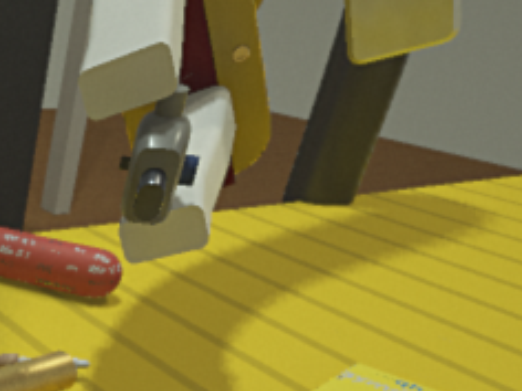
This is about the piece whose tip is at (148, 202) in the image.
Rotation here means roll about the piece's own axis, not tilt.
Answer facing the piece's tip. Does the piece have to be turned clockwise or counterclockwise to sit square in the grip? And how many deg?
24.3 deg counterclockwise

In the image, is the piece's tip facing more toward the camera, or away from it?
toward

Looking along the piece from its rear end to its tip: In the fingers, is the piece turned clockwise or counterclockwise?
counterclockwise

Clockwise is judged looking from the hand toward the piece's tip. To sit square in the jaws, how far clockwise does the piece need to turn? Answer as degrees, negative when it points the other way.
24.3

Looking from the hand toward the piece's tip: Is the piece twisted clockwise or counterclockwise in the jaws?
counterclockwise
